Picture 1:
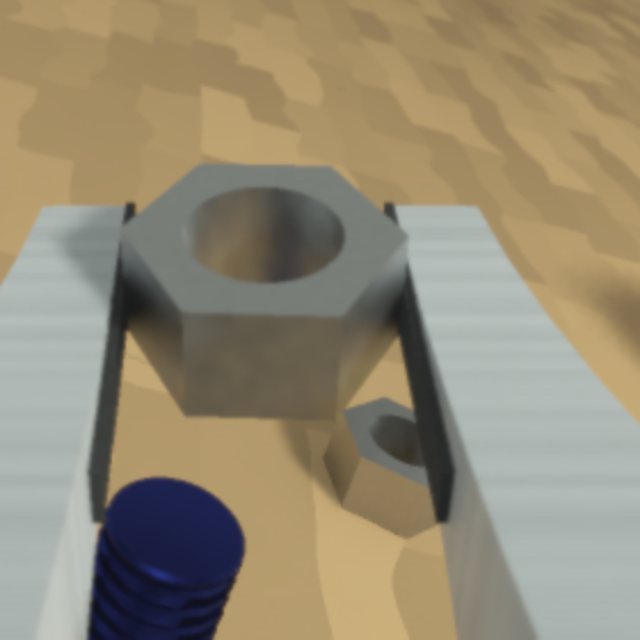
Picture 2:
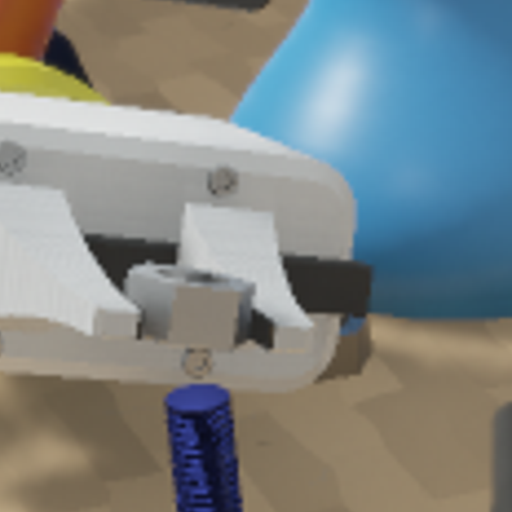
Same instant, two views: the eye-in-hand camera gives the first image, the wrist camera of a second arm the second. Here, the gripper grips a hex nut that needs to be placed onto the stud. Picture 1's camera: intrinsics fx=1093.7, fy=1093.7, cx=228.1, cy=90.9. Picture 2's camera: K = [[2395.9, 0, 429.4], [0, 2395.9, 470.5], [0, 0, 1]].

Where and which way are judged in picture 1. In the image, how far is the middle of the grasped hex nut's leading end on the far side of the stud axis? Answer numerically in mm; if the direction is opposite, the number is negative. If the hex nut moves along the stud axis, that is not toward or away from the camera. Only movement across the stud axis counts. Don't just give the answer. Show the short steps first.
Picture 1: lower end at (261, 334), stud at (177, 524)
Picture 2: lower end at (184, 336), stud at (197, 396)
Let g be the gap along the axis, d the offset away from picture 1's camera, and s the offset to the right in picture 1
s ≈ 1.0 mm
In picture 1 it looks 13.1 mm out along the axis: 0.77 g + 0.64 d - 0.01 s = 13.1
In picture 2 it looks 8.5 mm out along the axis: 0.91 g - 0.42 d - 0.01 s = 8.5
Solving: g = 12.1 mm, d = 5.9 mm
So: 5.9

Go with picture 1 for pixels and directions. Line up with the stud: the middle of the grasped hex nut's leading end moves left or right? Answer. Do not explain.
left

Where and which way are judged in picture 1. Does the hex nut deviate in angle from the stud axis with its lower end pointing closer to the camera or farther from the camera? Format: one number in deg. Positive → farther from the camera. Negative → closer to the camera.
13

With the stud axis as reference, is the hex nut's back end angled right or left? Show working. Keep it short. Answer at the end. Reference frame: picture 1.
Lower end at (261, 334)
10 mm back along its center line: (264, 212)
If it were straight, that would be at (308, 205)
The difference has a component of 38.8 px left
At about 15.67 px/mm, that's 38.8 / 15.67 = 2.5 mm
Its back end leans asin(2.5 / 10) = 14° that way, so its lower end points right
So: left
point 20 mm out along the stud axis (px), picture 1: (269, 267)
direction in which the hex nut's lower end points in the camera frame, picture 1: [0.00, 0.88, 0.48]
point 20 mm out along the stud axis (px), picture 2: (183, 267)
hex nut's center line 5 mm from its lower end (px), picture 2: (189, 301)
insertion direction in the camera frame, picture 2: [0.05, 0.89, 0.46]
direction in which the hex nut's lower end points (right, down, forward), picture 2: [-0.16, 0.96, 0.21]
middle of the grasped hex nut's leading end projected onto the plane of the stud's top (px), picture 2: (193, 415)
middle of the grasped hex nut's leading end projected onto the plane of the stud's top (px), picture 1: (210, 476)

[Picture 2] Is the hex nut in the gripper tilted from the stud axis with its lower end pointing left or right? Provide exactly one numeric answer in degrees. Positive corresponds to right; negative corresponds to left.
-14

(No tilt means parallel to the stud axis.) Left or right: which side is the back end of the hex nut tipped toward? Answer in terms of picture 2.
Right
